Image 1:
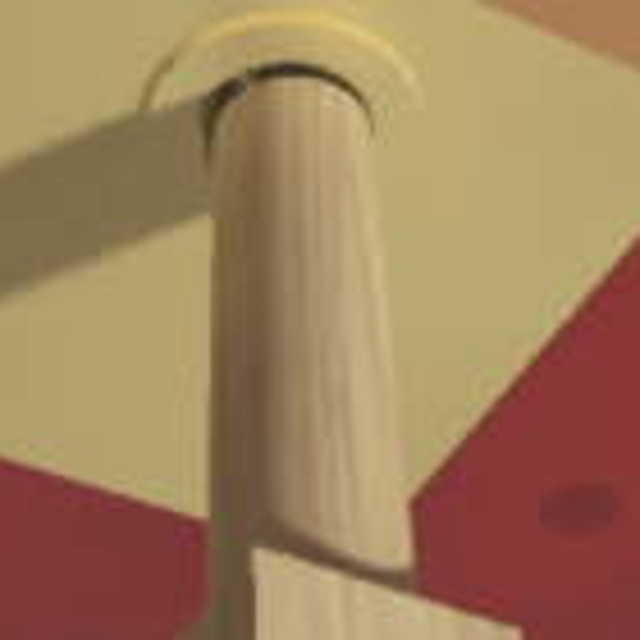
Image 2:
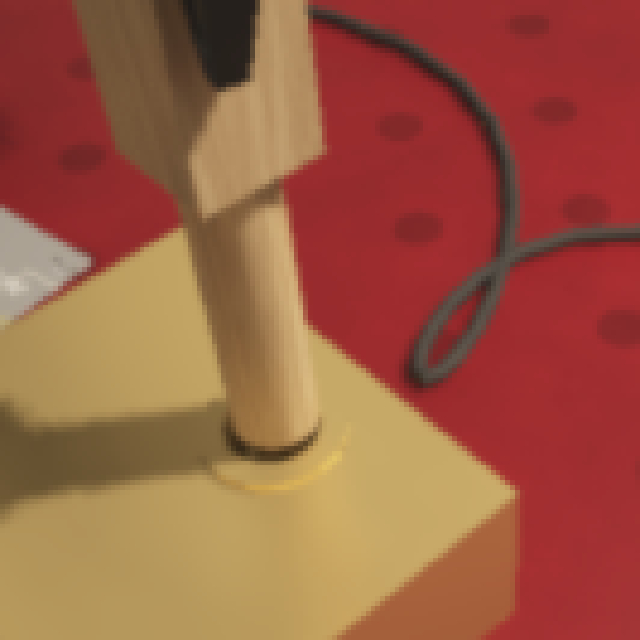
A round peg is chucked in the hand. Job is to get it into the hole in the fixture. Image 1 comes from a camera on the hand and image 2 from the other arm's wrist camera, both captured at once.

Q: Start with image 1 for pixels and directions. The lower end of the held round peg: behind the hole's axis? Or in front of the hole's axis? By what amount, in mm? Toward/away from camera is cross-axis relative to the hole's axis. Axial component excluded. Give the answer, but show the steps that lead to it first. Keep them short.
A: Image 1: leading end at (291, 124), hole at (284, 131)
Image 2: leading end at (277, 422), hole at (271, 425)
Let g be the gap along the axis, d the offset away from image 1's camera, and s the offset to the right in image 1
s ≈ 0.8 mm
In image 1 it looks -0.6 mm out along the axis: 0.67 g + 0.75 d = -0.6
In image 2 it looks 0.4 mm out along the axis: 0.68 g - 0.63 d - 0.38 s = 0.4
Solving: g = 0.2 mm, d = -0.9 mm
Answer: 0.9 mm in front
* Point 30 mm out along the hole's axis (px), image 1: (292, 364)
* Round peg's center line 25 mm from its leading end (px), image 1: (299, 313)
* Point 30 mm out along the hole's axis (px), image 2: (245, 303)
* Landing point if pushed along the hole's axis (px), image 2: (277, 423)
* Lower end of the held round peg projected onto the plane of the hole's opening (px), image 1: (291, 123)
